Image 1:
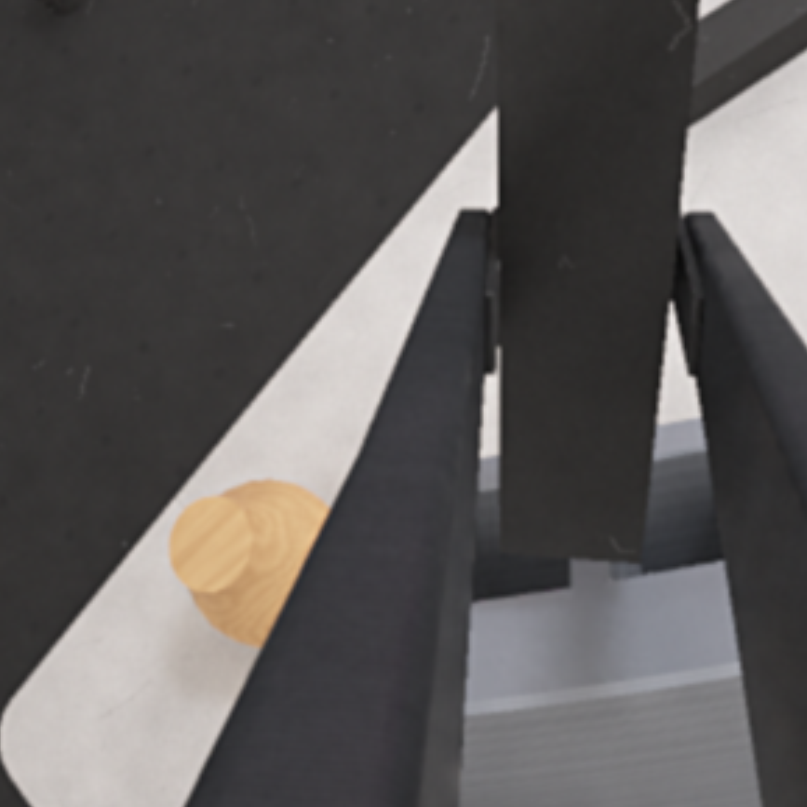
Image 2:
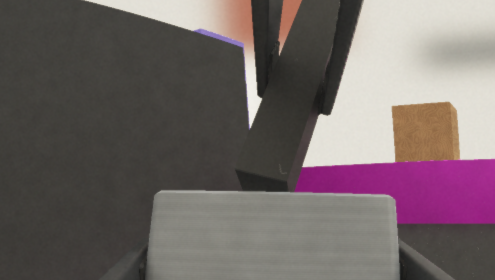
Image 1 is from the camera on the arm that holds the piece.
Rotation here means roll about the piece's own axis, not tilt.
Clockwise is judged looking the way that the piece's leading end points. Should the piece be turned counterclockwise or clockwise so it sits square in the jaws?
Counterclockwise

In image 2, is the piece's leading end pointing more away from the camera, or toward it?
Toward

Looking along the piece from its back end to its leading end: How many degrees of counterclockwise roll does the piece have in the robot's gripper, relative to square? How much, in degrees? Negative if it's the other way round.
-5

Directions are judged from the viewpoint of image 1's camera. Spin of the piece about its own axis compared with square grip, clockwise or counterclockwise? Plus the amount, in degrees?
Clockwise, 5°

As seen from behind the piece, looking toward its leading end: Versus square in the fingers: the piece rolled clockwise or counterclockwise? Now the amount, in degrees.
Clockwise, 5°
